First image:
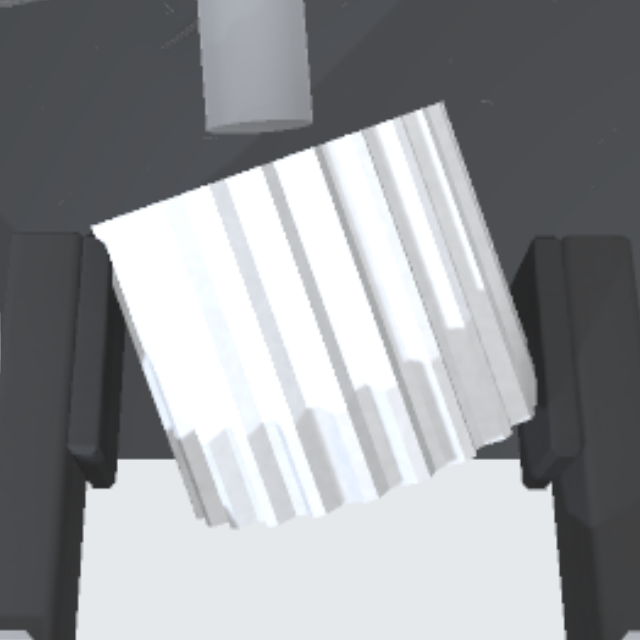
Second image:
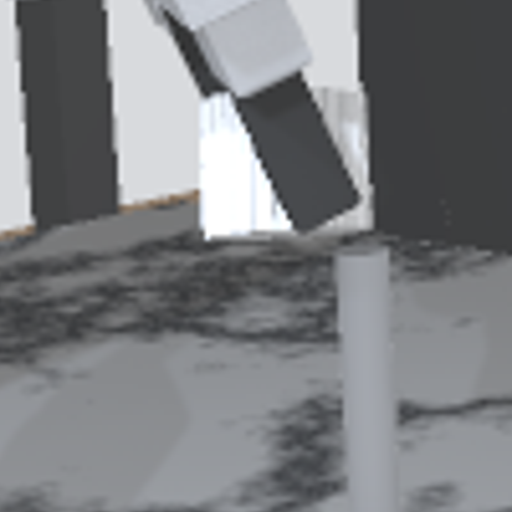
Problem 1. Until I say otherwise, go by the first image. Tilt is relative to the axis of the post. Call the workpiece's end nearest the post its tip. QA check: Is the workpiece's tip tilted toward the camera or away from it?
The tip is tilted 4.5° toward the camera.
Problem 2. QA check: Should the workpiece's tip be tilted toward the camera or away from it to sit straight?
The tip should be tilted 4.5° away from the camera.
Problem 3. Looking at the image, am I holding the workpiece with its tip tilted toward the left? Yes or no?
Yes
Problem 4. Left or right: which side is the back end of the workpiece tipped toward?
Right
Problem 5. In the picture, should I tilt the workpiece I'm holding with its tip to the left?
No
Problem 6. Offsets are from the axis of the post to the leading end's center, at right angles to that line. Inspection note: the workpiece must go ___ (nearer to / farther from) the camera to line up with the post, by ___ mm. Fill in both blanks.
Farther from, 12.0 mm
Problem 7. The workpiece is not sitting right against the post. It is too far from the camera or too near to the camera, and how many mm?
Too near to the camera, by 12.0 mm.
